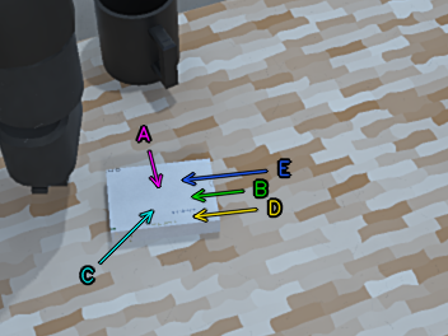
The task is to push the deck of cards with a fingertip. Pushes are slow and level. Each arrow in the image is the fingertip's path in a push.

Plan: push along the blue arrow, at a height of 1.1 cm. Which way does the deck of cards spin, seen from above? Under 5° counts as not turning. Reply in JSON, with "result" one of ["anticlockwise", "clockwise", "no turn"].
{"result": "anticlockwise"}
